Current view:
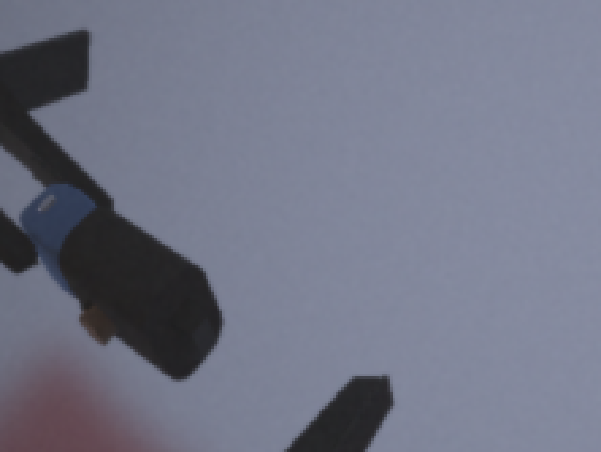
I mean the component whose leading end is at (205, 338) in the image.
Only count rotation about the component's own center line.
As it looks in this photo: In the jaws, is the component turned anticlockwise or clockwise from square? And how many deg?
anticlockwise, 19 degrees
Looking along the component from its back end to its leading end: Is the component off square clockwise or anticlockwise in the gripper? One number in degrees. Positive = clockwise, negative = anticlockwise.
+19
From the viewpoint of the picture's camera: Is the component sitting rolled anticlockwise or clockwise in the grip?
anticlockwise
